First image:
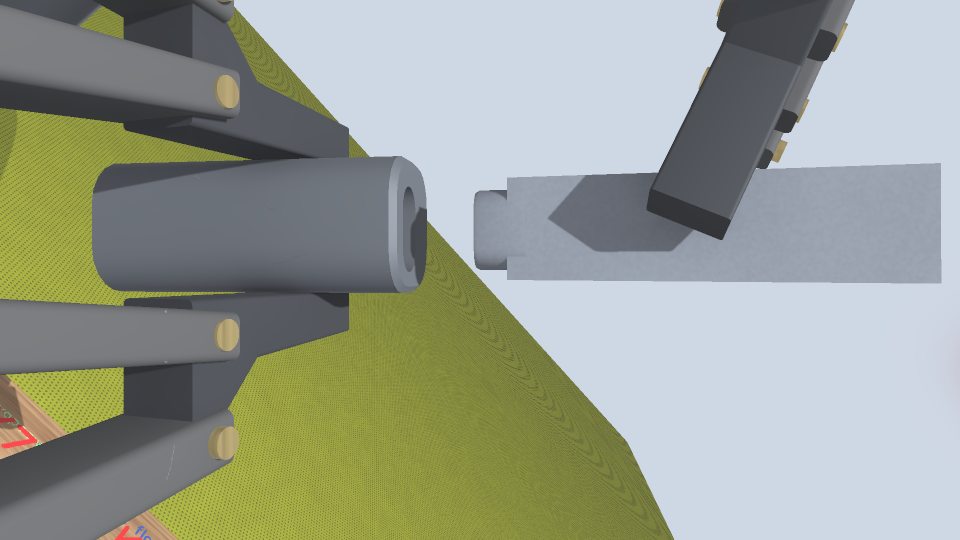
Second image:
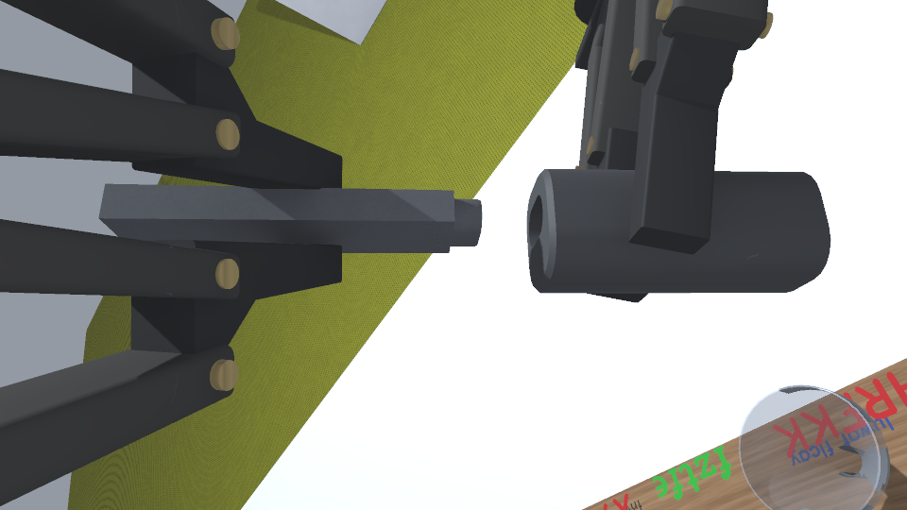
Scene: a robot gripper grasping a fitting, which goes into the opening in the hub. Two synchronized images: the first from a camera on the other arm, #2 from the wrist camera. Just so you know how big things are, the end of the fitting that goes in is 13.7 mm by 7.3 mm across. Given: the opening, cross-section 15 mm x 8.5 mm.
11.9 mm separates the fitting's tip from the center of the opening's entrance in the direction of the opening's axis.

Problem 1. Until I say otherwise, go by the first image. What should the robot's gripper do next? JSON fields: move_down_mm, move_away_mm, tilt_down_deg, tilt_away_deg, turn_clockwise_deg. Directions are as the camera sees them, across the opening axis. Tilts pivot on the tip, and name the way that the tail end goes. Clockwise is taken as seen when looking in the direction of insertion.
{"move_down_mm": -0.3, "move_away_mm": -0.3, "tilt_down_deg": 0, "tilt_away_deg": 0, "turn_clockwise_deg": 0}

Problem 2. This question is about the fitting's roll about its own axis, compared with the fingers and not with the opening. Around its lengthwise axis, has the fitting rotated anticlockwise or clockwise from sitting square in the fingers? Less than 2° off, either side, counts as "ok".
Anticlockwise

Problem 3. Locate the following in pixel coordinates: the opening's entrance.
x=409, y=229

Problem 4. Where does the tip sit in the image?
x=476, y=230

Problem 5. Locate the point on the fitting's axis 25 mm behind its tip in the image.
x=624, y=228

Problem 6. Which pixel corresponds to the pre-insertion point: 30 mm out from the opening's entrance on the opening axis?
x=582, y=227

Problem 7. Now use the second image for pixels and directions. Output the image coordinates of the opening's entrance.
x=535, y=222

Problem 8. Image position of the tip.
x=478, y=223

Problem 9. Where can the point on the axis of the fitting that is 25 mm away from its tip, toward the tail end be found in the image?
x=357, y=222

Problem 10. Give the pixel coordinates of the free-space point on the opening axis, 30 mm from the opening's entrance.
x=391, y=221

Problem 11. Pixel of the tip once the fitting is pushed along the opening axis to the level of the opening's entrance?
x=535, y=223

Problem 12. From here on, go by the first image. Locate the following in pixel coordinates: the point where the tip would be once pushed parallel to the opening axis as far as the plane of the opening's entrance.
x=409, y=230

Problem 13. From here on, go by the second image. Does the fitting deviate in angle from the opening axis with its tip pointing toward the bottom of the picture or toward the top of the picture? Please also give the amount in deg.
0°

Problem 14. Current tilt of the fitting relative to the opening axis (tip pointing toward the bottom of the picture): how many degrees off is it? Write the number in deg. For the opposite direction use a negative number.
0
